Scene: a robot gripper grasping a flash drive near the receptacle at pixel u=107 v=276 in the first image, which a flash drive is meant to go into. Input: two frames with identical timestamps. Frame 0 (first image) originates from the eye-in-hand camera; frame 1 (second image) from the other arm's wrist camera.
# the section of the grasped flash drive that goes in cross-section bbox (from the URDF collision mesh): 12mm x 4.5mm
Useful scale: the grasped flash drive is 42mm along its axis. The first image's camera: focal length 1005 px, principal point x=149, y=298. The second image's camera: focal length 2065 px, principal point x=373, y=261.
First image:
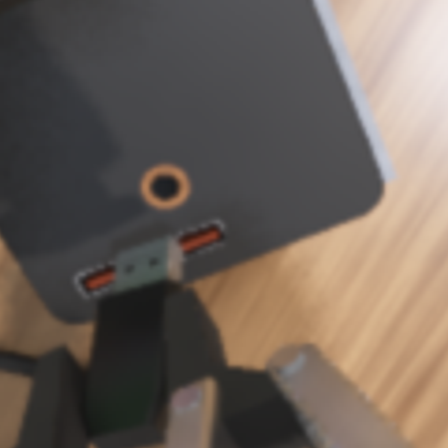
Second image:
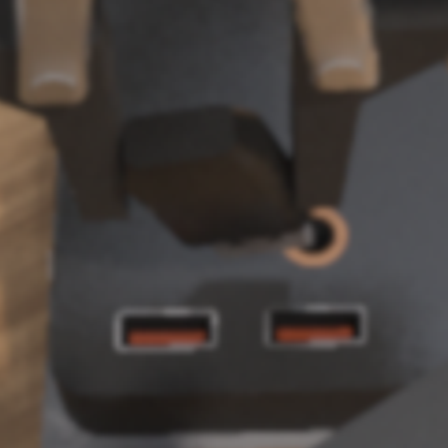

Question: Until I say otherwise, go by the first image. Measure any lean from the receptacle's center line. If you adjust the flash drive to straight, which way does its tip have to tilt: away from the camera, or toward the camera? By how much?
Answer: Away from the camera, 16 degrees

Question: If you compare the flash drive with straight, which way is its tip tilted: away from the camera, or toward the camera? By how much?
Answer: Toward the camera, 16 degrees

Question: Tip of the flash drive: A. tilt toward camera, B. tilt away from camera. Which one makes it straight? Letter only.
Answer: B

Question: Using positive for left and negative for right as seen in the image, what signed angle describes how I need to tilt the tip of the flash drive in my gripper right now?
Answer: 3°

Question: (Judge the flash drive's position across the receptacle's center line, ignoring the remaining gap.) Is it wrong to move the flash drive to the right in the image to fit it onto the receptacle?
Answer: Yes

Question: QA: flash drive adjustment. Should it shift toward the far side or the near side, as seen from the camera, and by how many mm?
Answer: Far side, 14 mm

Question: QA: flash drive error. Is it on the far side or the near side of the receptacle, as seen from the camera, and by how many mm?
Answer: Near side, 14 mm
